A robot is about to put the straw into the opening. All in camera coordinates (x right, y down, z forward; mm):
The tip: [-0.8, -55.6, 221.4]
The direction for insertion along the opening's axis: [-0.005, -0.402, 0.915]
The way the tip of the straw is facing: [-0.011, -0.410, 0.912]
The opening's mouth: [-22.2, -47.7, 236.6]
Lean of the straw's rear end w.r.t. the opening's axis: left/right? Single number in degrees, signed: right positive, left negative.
0.3

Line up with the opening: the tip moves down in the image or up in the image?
down

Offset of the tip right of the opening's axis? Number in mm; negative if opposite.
21.3

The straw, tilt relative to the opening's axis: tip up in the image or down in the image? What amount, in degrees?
up, 0.5 degrees
